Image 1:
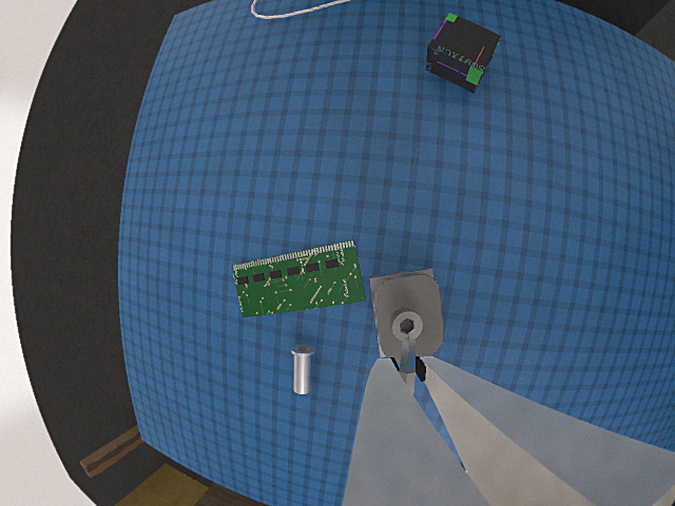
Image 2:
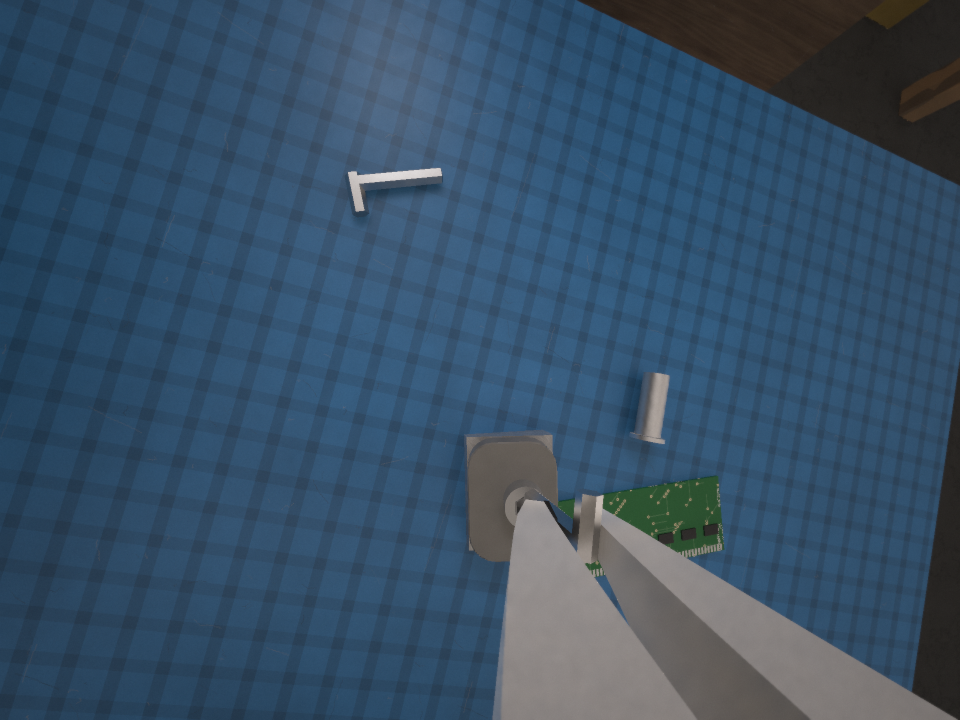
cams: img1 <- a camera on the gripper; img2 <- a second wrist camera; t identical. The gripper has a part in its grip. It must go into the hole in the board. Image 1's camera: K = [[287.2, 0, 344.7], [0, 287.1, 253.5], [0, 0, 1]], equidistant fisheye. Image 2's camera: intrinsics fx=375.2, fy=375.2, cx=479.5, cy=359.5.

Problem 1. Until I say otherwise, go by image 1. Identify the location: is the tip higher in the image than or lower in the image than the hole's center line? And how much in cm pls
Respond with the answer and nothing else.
Lower, 0.66 cm

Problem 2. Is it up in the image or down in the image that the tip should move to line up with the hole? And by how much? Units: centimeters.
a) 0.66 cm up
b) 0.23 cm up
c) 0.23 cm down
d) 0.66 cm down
a

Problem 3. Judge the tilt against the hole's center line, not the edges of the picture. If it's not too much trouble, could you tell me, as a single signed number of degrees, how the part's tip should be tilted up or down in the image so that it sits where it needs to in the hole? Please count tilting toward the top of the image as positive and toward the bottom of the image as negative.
-3°

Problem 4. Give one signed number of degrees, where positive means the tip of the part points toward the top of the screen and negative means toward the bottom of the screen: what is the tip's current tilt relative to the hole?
3

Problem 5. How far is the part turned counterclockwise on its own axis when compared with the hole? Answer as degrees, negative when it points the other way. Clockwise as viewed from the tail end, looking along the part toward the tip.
-8

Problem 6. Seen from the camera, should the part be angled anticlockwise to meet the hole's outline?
Yes

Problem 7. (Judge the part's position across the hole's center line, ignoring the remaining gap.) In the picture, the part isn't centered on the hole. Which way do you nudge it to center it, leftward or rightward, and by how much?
Rightward, 0.6 mm

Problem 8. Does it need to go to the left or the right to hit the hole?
right

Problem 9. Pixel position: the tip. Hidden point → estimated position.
[408, 342]

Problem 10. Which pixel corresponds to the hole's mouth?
[407, 326]

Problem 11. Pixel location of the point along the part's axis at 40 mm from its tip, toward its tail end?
[406, 378]

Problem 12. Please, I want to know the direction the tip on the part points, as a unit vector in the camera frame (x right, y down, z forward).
[0.23, -0.07, 0.97]

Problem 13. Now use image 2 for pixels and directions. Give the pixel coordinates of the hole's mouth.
[525, 508]

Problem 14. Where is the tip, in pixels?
[531, 497]

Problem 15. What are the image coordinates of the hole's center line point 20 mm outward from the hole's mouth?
[533, 529]

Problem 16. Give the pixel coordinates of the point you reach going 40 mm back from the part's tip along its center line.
[584, 543]

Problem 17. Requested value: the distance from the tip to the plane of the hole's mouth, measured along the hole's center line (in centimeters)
0.72 cm

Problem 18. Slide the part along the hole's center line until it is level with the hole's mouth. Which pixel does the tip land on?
[529, 491]

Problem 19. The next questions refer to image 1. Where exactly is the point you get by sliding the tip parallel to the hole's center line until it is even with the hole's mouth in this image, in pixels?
[406, 338]
